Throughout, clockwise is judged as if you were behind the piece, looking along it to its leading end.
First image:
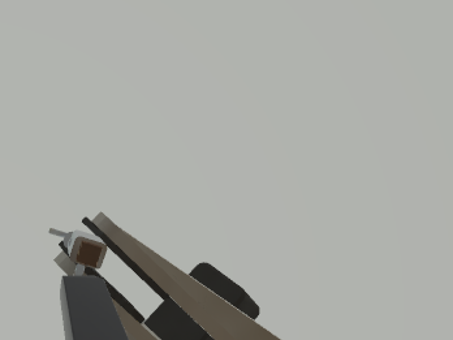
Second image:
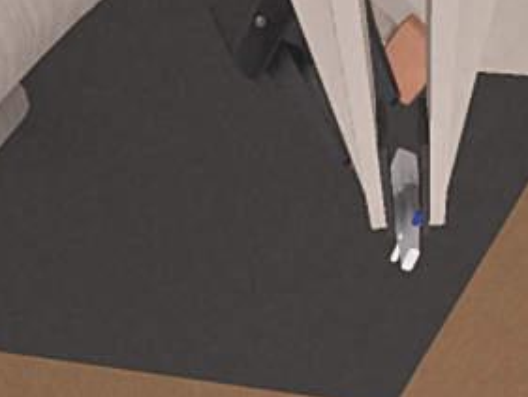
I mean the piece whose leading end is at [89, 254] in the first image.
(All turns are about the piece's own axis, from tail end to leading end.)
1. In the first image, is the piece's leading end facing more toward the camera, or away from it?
toward

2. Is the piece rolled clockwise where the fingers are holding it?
yes
